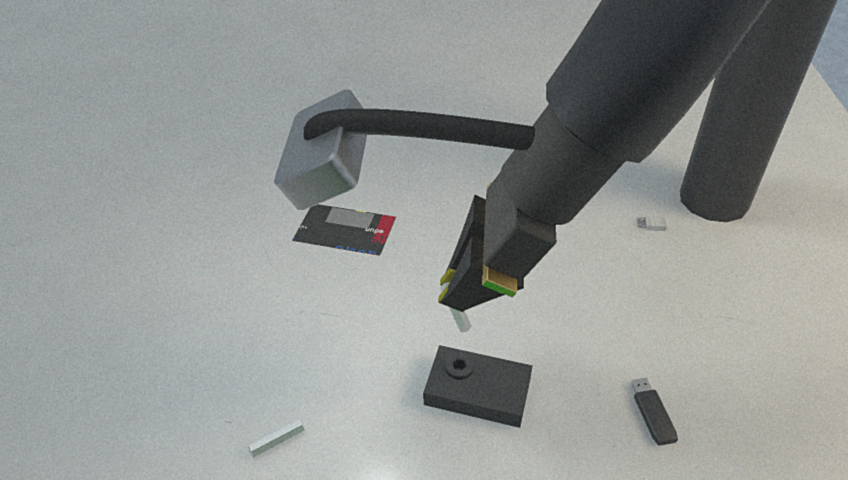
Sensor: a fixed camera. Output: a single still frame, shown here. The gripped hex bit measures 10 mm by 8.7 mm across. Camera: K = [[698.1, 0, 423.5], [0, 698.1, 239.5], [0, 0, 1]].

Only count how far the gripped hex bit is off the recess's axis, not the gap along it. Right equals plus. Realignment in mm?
-3.3 mm

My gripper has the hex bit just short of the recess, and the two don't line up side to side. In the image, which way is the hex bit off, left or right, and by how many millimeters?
Right, 3.3 mm

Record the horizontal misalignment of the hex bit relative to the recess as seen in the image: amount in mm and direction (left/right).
3.3 mm right

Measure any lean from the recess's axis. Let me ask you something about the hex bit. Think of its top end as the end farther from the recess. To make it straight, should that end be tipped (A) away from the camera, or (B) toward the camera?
B

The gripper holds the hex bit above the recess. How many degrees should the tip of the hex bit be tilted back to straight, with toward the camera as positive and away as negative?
-7°

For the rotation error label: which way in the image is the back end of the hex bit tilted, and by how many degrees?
Left, 20°

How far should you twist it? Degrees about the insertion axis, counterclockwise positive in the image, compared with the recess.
-11

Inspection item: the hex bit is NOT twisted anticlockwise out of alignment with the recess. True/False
False
